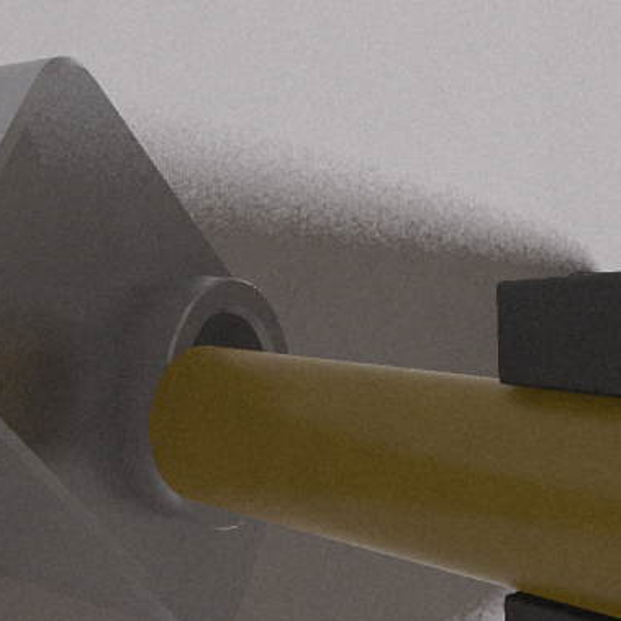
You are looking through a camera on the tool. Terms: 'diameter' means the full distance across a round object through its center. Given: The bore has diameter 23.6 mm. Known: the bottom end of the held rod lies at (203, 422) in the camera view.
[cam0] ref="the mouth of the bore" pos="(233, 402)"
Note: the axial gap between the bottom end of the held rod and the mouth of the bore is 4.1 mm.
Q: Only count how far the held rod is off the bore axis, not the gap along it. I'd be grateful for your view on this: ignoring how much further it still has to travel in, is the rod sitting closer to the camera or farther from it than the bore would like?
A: closer

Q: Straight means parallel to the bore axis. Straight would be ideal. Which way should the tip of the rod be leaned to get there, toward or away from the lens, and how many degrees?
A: Toward the lens, 9°

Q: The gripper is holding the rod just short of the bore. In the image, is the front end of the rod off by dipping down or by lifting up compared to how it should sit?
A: up

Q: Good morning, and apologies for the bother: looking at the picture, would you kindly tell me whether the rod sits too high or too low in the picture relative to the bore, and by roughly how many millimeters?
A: Too low, by 3.1 mm

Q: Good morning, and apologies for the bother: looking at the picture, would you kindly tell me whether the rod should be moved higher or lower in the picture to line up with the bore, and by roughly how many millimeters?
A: Higher, by 3.1 mm

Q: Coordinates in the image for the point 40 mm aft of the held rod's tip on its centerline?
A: (582, 495)

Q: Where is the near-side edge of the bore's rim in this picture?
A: (185, 394)

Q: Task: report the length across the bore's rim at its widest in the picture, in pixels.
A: 180 px

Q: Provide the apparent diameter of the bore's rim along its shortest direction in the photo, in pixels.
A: 92 px

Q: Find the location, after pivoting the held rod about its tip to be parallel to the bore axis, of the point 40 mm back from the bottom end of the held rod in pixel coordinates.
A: (612, 486)

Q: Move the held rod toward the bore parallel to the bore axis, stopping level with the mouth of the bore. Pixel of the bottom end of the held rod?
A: (172, 417)
